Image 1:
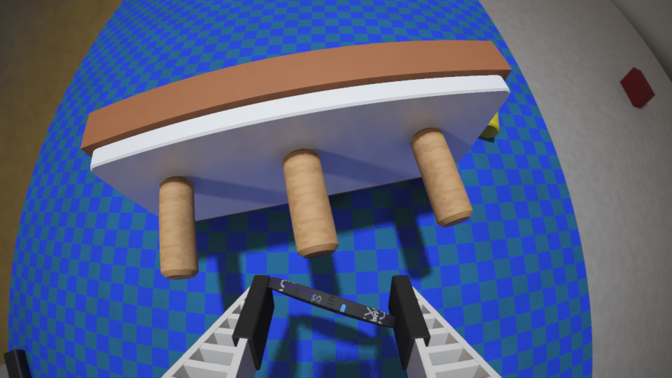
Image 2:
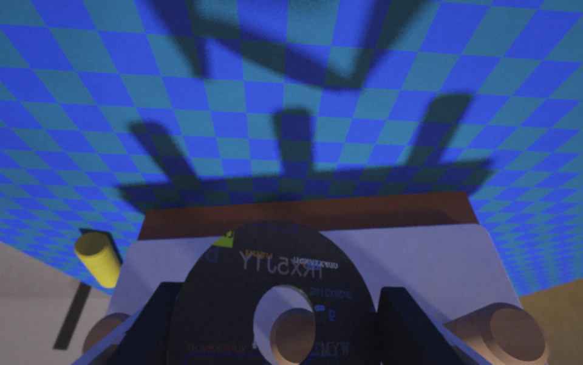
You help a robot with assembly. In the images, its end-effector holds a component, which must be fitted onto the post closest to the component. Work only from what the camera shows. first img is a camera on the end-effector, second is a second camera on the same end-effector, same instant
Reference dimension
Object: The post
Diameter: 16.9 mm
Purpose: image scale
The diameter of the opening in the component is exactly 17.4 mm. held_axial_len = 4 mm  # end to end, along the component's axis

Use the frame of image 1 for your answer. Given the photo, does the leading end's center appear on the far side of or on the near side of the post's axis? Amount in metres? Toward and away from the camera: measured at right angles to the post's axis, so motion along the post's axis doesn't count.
0.0007 m to the far side
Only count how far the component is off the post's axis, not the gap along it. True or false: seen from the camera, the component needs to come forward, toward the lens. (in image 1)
True
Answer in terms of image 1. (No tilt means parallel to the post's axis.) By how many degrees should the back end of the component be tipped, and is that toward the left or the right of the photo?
30°, toward the right.
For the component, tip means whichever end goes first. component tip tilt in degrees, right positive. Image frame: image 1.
30
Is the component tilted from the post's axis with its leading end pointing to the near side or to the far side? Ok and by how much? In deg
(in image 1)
3 degrees to the far side
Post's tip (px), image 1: (319, 254)
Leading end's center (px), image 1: (333, 300)
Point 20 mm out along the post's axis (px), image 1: (329, 303)
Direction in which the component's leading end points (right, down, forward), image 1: [0.32, -0.86, 0.40]
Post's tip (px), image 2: (297, 337)
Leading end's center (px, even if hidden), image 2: (283, 325)
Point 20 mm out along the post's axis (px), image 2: (289, 327)
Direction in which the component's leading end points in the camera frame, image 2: [-0.41, 0.48, 0.78]
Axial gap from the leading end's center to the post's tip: 0.0188 m
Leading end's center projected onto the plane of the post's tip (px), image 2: (291, 334)
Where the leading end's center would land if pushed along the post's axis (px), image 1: (323, 253)
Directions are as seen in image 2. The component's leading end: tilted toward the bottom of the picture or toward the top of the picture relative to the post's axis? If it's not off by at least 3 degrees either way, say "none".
none
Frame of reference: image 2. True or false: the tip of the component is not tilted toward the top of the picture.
False
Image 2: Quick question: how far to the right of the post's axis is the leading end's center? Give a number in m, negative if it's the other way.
-0.0016
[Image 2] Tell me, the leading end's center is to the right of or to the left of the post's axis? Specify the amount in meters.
0.0016 m left
